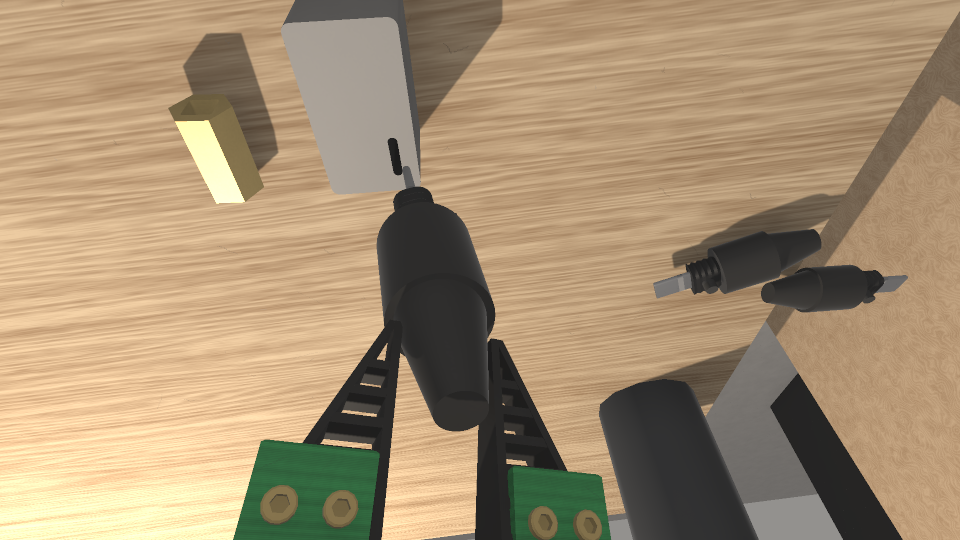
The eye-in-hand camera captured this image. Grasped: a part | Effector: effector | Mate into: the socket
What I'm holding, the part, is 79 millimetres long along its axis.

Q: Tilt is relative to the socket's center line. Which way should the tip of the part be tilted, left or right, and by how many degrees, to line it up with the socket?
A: Right, 6 degrees
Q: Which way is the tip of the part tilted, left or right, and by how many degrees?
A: Left, 6 degrees
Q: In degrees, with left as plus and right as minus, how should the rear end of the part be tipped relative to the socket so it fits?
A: +6°
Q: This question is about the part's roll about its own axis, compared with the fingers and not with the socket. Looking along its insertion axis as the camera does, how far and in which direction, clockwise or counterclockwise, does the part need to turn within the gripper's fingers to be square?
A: It needs to turn 29° clockwise in the fingers.
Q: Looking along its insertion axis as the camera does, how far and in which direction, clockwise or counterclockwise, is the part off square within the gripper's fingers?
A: It's 29° counterclockwise off square in the fingers.
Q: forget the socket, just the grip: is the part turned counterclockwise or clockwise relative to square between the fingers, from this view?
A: counterclockwise
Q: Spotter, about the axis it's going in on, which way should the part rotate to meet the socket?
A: Clockwise
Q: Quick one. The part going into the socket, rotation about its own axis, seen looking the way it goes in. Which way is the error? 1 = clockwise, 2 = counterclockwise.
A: 2
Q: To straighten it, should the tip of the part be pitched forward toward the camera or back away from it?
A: The tip should be pitched forward toward the camera.
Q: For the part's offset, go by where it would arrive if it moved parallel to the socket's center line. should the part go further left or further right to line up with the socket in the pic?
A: further left
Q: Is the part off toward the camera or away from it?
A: away
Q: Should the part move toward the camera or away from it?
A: toward
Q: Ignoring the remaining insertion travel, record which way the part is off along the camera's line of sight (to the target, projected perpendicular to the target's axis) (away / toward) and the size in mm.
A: Away, 0.9 mm
